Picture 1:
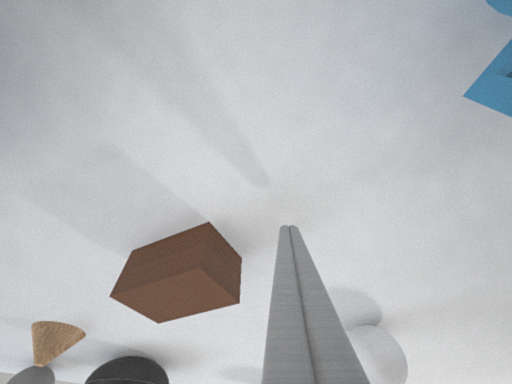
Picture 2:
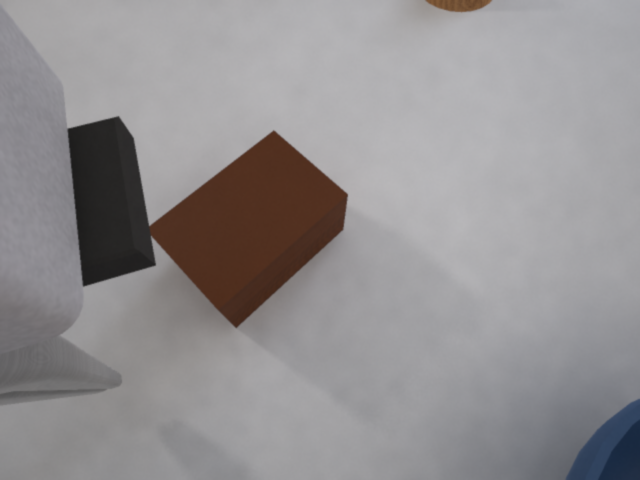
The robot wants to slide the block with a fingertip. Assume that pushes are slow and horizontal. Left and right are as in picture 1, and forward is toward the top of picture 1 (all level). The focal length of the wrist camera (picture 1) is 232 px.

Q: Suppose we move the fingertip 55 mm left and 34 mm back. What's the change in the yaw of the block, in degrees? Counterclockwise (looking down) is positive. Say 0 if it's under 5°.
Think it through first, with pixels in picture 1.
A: The push goes from (288, 227) to (204, 262).
In picture 1, it goes mostly left.
The center of mass is at (182, 275). Projected to the push's height, it's at (183, 270).
The push's line passes through the center of mass.
Pushing left, through the center of mass, slides it with almost no turn.
Answer: 0

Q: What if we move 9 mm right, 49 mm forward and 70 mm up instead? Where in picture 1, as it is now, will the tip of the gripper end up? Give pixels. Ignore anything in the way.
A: (382, 308)
